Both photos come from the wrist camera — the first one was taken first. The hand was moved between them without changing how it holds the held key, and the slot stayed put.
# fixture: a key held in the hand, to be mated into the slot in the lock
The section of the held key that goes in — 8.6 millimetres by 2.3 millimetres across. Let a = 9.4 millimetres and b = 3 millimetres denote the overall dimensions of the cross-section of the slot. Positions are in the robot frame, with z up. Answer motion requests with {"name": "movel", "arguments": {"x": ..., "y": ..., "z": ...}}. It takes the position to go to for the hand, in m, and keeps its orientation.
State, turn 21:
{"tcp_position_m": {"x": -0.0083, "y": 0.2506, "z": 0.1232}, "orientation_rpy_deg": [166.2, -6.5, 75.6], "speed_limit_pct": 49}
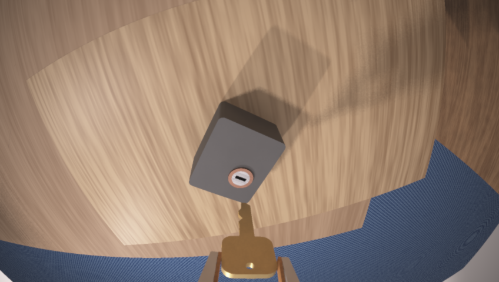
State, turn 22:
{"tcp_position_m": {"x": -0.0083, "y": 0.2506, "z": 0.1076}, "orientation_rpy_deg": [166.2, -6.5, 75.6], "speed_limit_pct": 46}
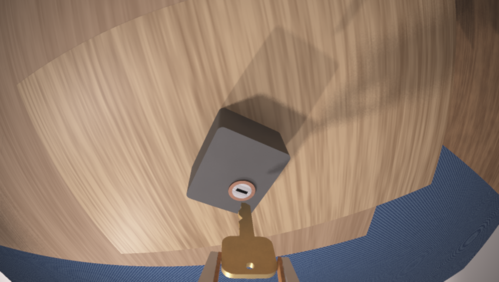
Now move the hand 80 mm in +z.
{"name": "movel", "arguments": {"x": -0.0083, "y": 0.2506, "z": 0.1876}}
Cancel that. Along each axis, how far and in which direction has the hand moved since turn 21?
{"x": 0.0000, "y": 0.0000, "z": -0.0156}
